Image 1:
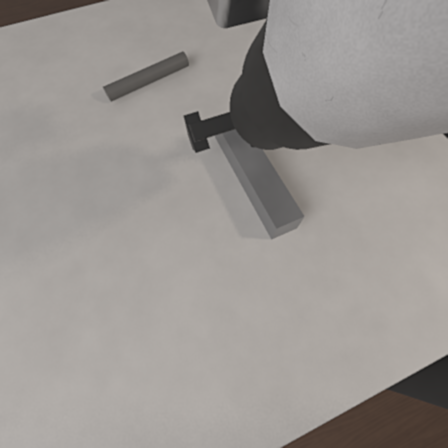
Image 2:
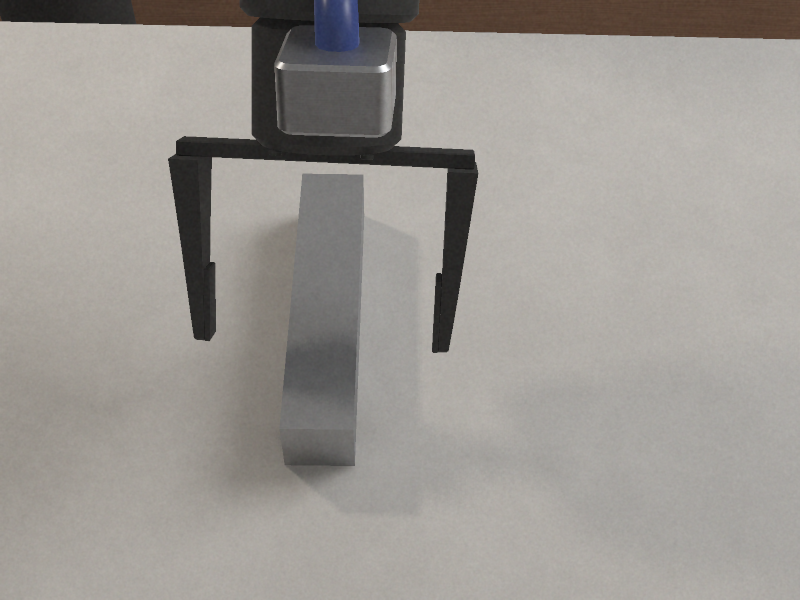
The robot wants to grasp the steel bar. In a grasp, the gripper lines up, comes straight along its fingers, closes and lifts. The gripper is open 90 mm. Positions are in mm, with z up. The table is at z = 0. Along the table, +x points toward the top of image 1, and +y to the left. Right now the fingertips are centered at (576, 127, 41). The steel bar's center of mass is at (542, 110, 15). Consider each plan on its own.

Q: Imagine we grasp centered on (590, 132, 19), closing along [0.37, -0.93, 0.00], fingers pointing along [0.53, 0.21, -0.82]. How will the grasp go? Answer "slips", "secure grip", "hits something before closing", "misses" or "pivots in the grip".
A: pivots in the grip

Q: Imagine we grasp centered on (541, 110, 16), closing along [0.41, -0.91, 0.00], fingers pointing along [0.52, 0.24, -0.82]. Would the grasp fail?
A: No

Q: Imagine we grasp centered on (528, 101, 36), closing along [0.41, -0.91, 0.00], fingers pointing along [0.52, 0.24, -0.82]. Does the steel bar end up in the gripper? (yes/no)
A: no
